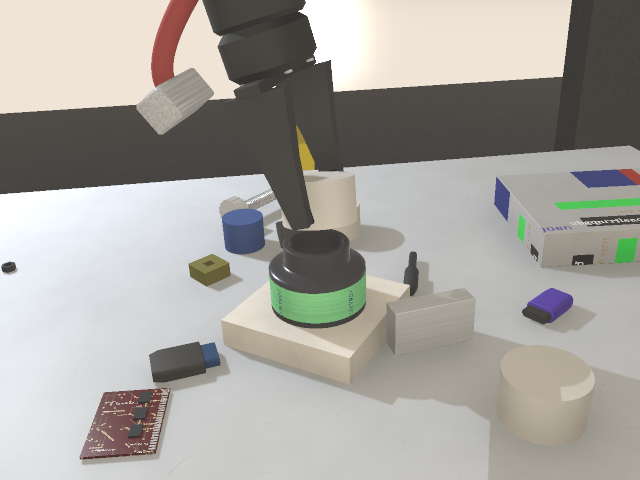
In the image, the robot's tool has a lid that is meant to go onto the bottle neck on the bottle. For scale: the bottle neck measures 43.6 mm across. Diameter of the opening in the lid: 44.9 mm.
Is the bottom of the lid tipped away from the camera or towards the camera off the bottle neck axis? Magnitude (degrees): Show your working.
If it were straight, the lid would be seen about 65° from end-on
It's seen about 79° from end-on
Its upper end leans 79 - 65 = 14° away from the camera, so its bottom points towards the camera
So: Towards, 14°

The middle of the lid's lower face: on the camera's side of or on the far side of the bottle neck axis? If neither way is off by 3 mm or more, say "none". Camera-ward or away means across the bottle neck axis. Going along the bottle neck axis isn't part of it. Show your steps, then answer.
Bottom at [320, 222], bottle neck at [316, 241]
Gap along the axis ≈ 12.7 mm
Pushed straight on, it lands at [320, 240]
Its miss has a component of 1.1 px away from the camera
Scale that way ≈ 0.68 px/mm
Offset = 1.1 / 0.68 = 1.6 mm
So: none
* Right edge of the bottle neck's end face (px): [348, 240]
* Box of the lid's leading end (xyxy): [282, 215, 357, 230]
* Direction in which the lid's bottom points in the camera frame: [0.07, 0.98, 0.21]
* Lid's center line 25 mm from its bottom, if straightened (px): [318, 186]
